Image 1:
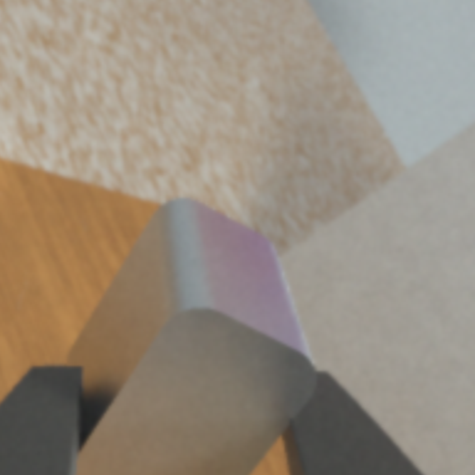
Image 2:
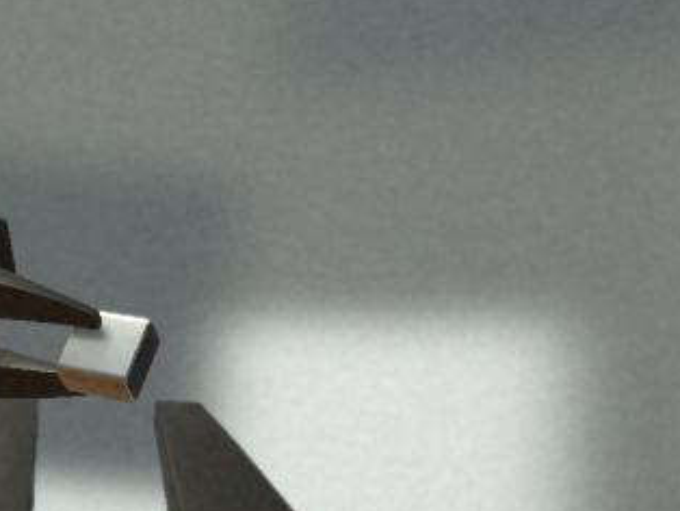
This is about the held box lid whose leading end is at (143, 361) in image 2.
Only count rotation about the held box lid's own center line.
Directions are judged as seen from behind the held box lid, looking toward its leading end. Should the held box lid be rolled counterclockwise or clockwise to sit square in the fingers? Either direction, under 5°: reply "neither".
Counterclockwise

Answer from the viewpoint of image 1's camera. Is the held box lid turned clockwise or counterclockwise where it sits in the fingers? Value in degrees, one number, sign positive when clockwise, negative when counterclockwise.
28

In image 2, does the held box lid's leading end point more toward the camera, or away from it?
Toward

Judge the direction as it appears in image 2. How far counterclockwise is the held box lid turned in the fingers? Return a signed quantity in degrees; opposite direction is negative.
28

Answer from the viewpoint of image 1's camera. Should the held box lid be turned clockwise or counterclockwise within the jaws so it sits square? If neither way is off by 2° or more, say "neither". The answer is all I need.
Counterclockwise
